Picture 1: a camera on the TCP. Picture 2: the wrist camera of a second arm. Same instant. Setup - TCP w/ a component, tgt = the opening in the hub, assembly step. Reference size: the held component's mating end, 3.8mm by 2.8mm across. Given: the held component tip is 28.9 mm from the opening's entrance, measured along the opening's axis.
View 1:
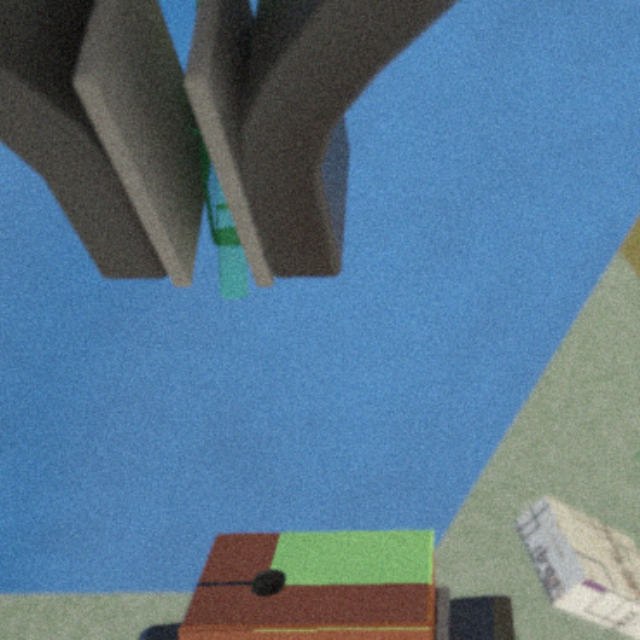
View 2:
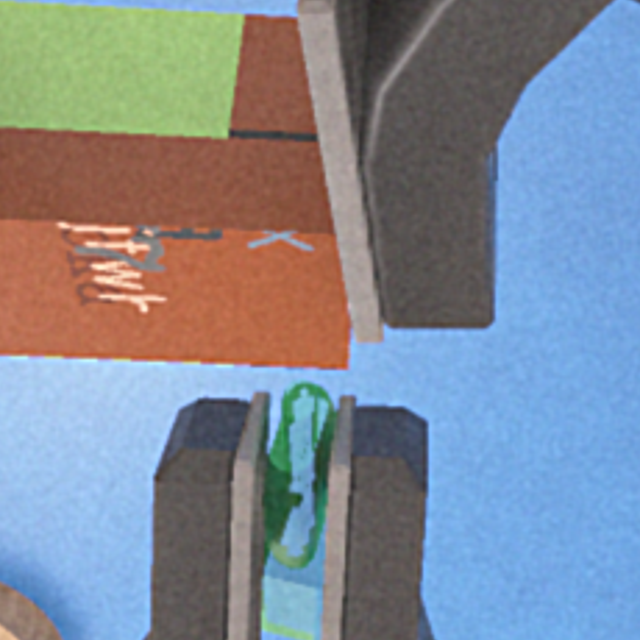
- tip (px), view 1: (234, 293)
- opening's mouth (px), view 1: (268, 582)
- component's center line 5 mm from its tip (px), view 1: (232, 245)
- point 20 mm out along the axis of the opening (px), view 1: (253, 403)
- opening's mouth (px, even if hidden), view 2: (241, 277)
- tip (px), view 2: (299, 398)
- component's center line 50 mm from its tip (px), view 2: (304, 581)
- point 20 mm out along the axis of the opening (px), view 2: (256, 416)
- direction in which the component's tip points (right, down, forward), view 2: [0.11, -0.52, -0.85]
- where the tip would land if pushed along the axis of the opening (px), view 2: (286, 201)
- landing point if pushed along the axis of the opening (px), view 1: (256, 546)
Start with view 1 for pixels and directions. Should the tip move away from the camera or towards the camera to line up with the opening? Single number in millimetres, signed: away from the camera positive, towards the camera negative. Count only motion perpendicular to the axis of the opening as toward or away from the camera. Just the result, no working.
-6.6
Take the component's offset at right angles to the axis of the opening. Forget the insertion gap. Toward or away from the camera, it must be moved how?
Toward the camera
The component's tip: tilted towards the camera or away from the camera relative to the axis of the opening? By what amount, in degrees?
towards, 4°
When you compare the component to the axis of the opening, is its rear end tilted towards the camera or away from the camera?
away
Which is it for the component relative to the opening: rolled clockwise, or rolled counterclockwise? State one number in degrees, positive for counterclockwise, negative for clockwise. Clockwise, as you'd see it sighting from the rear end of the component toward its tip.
12
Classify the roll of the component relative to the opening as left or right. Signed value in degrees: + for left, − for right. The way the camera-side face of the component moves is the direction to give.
-12
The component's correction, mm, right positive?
0.9 mm
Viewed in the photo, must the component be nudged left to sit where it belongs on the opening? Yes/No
No
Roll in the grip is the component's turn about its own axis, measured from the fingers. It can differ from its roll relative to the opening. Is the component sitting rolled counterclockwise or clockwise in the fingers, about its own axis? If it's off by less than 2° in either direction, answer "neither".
counterclockwise
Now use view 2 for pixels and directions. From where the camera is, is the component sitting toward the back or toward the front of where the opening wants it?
back
